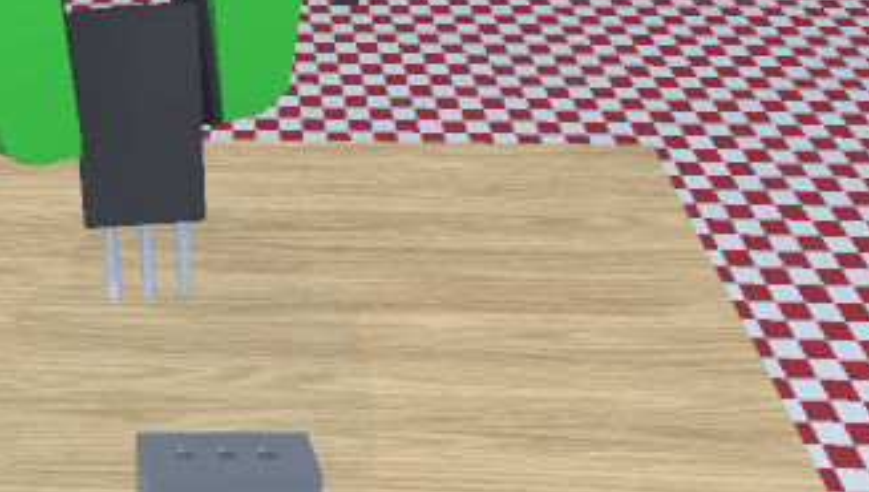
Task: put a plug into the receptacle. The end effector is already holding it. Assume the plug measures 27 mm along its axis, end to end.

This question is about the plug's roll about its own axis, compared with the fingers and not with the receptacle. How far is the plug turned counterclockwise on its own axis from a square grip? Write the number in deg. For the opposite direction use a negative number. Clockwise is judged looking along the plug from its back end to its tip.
-22

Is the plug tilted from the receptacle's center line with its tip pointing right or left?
Right

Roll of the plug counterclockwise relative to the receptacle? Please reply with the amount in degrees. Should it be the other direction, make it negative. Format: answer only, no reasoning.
-2

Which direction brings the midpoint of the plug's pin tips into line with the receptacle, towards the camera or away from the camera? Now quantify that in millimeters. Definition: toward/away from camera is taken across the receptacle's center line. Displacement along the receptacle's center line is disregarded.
19 mm towards

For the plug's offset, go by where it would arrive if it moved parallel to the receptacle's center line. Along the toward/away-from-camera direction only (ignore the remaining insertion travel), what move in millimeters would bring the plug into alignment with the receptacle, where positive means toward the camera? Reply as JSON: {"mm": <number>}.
{"mm": 19}
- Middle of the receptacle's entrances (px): [226, 453]
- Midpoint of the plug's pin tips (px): [149, 295]
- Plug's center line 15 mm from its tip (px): [140, 140]
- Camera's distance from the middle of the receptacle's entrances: 9.5 cm
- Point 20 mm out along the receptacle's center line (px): [239, 226]
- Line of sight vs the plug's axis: 73°
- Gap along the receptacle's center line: 7 mm
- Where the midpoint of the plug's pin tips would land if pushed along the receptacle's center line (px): [148, 362]
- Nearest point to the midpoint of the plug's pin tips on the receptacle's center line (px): [230, 377]
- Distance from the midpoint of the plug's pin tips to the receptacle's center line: 21 mm
